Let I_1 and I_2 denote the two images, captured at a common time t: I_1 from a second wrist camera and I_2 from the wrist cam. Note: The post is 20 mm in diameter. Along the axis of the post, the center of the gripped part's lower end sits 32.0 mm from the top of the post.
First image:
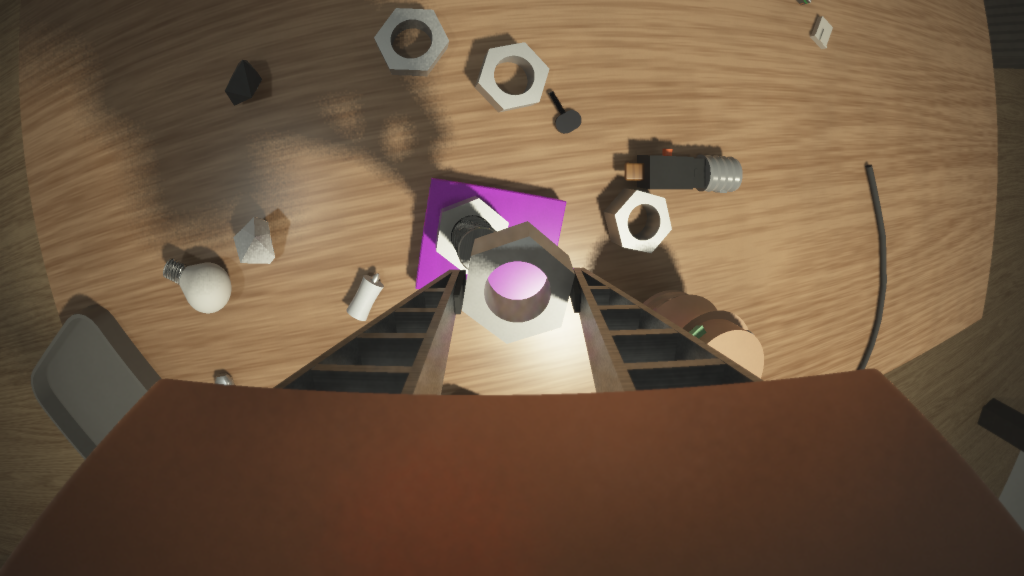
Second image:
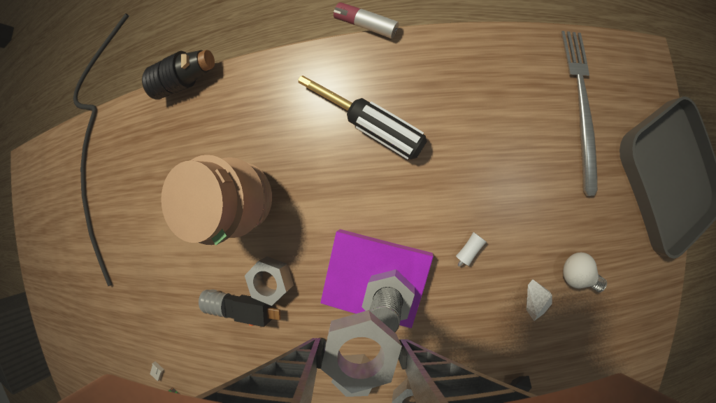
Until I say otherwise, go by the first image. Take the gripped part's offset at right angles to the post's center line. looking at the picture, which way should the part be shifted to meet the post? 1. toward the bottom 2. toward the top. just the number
2

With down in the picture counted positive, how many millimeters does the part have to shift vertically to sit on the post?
-1 mm
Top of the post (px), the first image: x=481, y=250
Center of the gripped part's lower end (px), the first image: x=517, y=272
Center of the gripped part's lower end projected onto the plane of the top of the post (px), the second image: x=368, y=318

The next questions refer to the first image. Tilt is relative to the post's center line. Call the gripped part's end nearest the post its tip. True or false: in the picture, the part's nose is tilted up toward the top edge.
True

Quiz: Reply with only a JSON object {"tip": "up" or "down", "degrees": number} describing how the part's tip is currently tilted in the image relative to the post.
{"tip": "up", "degrees": 8.0}
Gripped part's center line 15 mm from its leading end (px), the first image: x=517, y=290
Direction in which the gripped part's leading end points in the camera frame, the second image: [-0.04, 0.07, 1.00]
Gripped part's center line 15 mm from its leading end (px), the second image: x=360, y=356
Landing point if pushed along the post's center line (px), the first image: x=501, y=253
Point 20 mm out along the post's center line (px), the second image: x=378, y=338
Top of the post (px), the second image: x=382, y=322

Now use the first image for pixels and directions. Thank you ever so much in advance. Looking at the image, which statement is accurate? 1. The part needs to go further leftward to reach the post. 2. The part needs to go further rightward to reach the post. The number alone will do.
1

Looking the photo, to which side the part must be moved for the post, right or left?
Left

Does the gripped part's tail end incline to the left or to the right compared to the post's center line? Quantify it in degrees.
Left, 10.9°

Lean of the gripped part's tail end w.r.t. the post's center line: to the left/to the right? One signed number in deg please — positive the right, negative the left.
-10.9
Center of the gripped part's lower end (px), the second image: x=359, y=344
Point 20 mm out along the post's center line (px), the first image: x=488, y=261

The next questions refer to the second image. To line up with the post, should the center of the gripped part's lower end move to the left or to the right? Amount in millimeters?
Right, 8 mm
